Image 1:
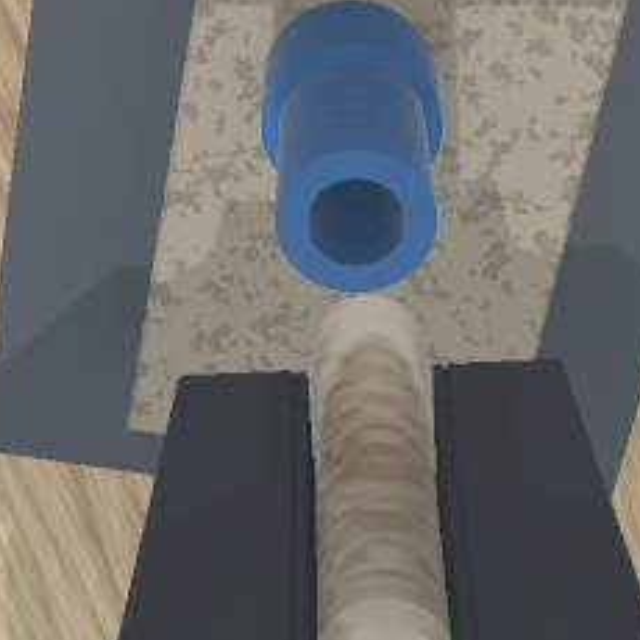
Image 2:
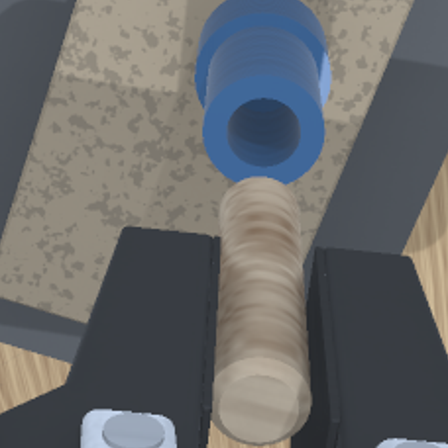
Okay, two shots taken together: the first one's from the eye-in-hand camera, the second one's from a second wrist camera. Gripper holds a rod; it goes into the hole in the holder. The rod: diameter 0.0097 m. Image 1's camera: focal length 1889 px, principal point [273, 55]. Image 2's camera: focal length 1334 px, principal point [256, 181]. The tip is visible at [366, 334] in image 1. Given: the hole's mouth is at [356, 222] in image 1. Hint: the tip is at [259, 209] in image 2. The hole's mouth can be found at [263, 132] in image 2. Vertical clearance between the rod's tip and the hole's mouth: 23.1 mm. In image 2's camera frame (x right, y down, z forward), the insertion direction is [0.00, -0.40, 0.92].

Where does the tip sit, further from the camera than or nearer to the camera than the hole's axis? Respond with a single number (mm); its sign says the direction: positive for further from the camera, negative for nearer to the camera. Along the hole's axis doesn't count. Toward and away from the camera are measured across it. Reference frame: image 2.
0.9

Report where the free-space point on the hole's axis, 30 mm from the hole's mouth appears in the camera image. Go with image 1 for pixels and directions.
[363, 384]

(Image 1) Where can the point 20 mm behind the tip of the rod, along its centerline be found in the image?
[374, 463]

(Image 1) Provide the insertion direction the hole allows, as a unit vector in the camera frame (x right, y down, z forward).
[0.02, -0.40, 0.92]

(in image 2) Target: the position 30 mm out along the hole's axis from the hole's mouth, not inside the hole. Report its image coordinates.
[265, 227]

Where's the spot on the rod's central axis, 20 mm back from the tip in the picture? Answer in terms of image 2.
[259, 286]

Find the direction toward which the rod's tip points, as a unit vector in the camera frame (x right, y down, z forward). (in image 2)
[0.00, -0.40, 0.92]

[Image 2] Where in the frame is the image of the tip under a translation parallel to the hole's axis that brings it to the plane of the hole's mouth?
[258, 138]

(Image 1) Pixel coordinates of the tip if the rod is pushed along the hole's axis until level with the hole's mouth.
[360, 214]

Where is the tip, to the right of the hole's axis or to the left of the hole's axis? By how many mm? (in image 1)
0.5 mm right

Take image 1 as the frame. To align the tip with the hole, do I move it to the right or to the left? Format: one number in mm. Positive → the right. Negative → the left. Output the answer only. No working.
-0.5
